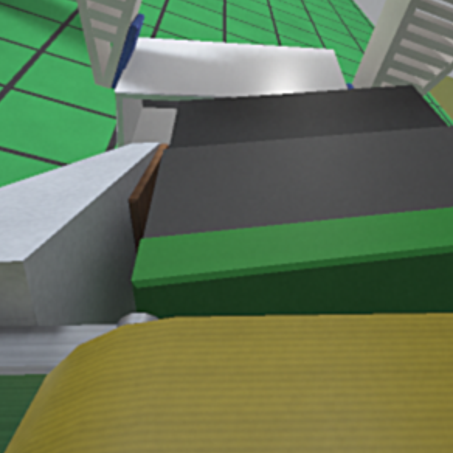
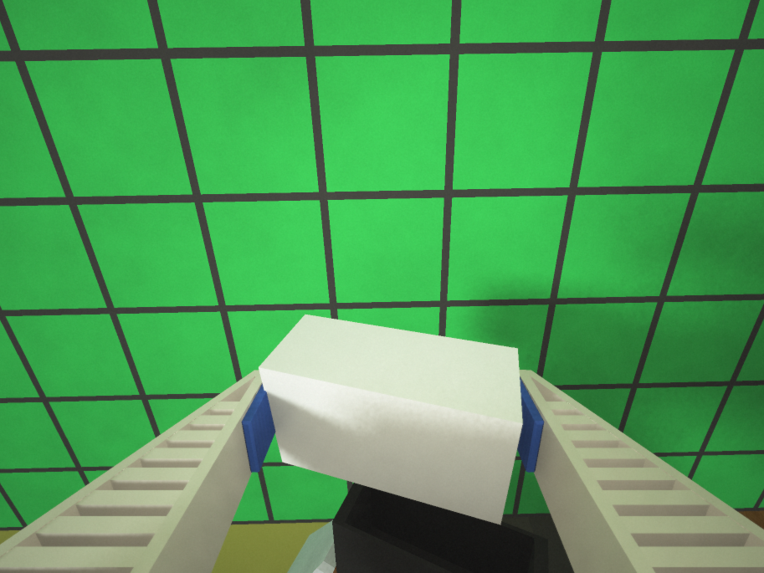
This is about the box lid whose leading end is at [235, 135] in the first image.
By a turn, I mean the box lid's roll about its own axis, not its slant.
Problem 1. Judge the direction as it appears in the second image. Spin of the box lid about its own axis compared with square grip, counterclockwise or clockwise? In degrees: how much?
clockwise, 16°
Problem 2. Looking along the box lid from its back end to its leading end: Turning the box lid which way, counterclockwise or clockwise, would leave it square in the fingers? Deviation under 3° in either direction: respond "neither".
counterclockwise
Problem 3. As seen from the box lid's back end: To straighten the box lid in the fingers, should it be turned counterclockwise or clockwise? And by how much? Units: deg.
counterclockwise, 16°
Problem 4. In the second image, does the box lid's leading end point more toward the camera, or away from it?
away
